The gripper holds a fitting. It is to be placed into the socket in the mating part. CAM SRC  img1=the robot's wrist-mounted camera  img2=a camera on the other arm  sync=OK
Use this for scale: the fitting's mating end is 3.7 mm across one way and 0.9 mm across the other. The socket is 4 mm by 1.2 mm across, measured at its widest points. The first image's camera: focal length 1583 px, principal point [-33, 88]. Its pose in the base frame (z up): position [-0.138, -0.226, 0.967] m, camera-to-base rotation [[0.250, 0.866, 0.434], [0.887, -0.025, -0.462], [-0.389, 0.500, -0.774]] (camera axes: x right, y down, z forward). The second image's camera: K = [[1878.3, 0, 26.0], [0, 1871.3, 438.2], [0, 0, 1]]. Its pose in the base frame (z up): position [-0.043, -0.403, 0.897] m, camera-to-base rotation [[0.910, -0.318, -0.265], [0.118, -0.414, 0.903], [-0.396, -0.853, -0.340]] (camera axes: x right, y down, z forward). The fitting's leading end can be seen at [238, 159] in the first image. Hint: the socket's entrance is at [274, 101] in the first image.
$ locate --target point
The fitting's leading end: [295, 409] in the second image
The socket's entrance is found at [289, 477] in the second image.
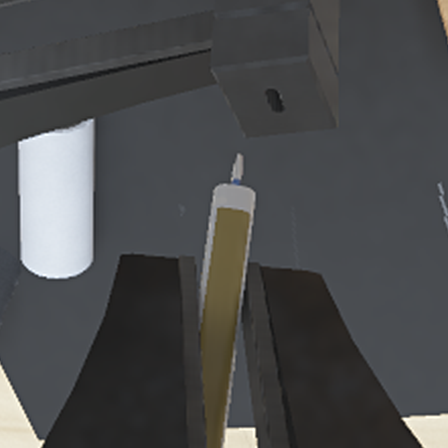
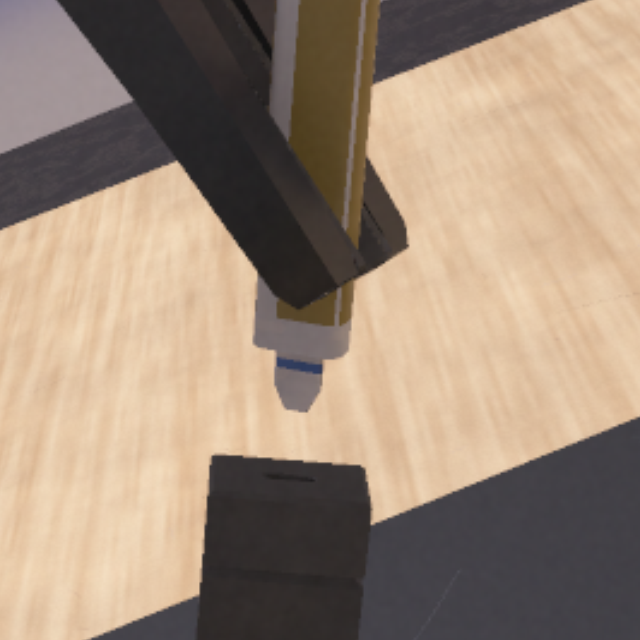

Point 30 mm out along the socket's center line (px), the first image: [264, 385]
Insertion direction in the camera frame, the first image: [0.14, -0.82, 0.56]
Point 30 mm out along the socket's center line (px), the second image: [326, 86]
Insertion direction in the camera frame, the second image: [-0.05, 0.95, 0.31]
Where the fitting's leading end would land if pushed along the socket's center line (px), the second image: [287, 491]
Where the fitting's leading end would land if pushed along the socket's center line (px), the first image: [241, 104]

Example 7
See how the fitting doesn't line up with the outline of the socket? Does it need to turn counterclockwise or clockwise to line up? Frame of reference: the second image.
counterclockwise

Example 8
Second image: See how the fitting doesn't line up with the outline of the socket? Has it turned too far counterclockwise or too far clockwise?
clockwise

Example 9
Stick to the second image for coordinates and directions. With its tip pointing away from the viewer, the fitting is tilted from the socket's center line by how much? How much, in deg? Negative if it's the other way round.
4

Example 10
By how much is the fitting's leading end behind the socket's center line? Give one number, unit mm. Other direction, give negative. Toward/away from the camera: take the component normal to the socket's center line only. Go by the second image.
-3

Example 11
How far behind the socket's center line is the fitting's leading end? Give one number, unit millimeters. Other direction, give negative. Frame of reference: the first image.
1
